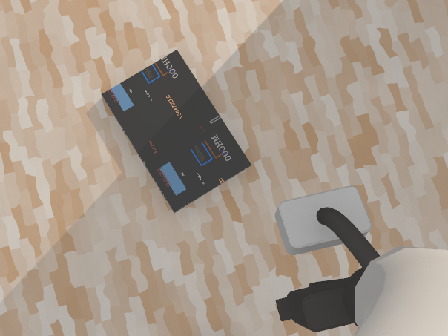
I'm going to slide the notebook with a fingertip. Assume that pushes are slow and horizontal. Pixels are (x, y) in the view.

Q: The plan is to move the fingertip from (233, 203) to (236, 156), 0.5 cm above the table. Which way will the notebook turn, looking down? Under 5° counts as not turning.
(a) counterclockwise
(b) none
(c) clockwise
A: a
